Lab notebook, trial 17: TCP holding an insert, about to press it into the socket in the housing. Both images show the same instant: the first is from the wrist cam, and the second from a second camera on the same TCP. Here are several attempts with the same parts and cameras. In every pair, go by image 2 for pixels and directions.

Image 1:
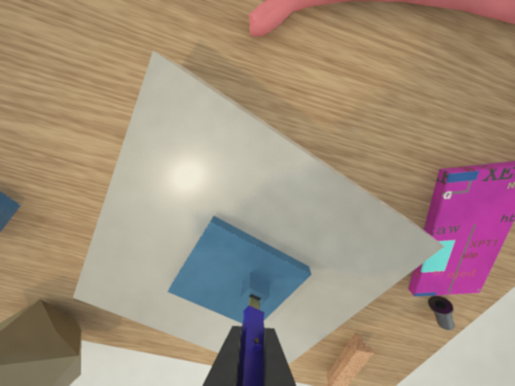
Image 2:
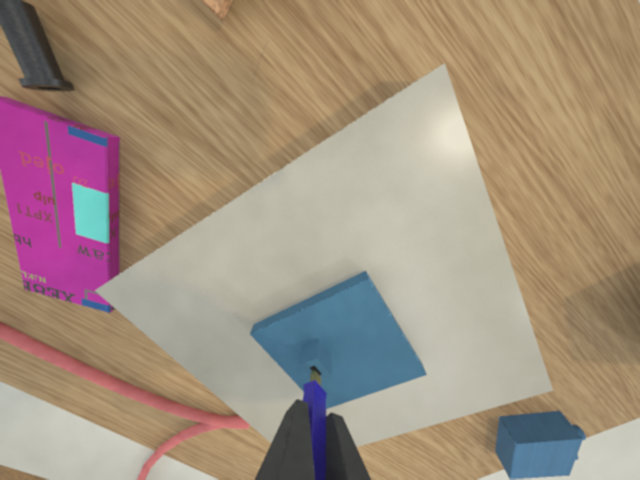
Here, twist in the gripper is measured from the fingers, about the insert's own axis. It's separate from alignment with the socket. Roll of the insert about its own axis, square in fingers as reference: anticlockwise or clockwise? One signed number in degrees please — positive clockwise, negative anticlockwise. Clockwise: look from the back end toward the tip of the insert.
+29.3
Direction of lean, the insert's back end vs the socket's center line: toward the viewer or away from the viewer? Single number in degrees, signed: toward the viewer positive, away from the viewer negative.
0.0
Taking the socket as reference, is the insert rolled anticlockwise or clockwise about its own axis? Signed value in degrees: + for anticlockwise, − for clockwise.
0.0
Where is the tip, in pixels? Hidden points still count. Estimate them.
(315, 374)
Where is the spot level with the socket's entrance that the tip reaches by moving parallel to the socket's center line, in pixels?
(316, 371)

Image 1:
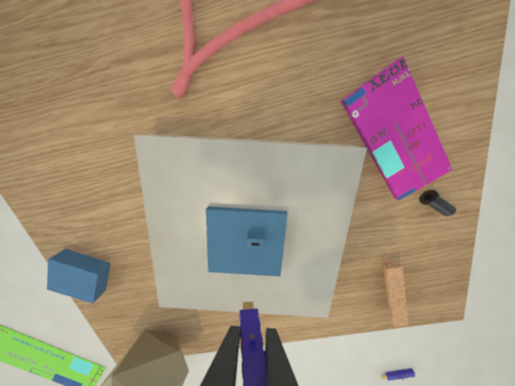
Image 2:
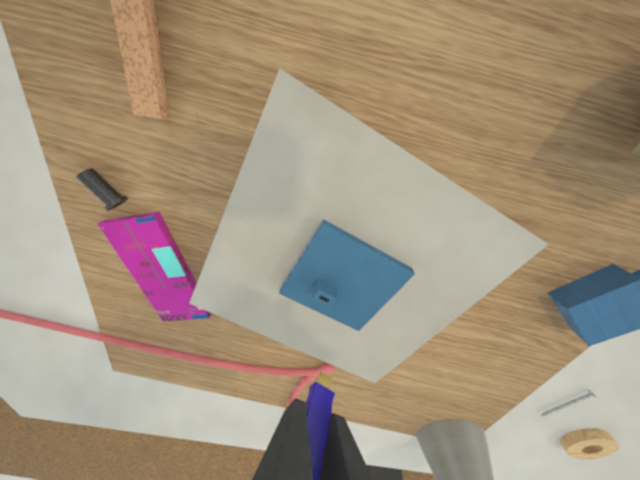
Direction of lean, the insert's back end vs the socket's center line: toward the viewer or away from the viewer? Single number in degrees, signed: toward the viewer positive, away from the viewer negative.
+1.6
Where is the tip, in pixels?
(325, 375)
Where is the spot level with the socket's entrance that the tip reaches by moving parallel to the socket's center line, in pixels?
(330, 296)

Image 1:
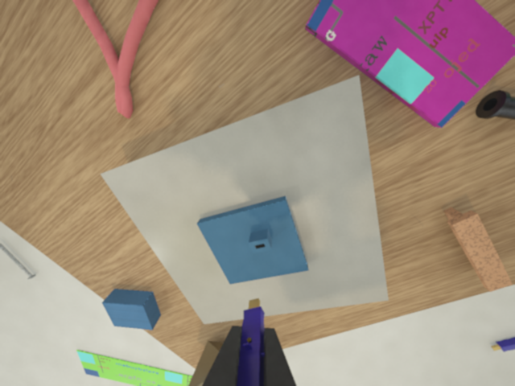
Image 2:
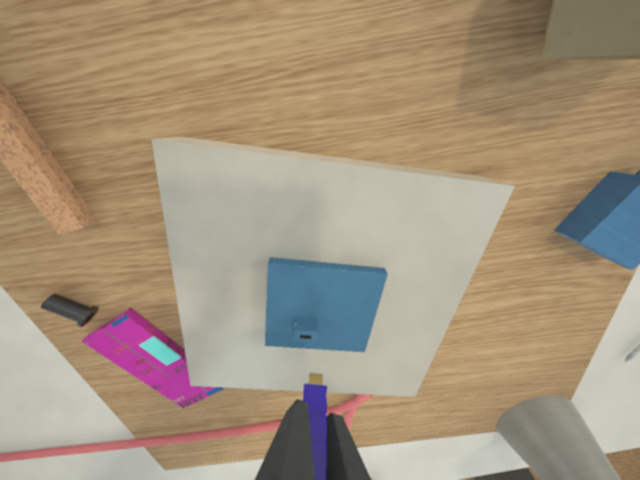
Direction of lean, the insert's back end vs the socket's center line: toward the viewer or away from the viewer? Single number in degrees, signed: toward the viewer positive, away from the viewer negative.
+1.3
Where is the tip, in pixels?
(315, 374)
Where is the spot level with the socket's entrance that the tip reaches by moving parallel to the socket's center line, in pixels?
(315, 323)
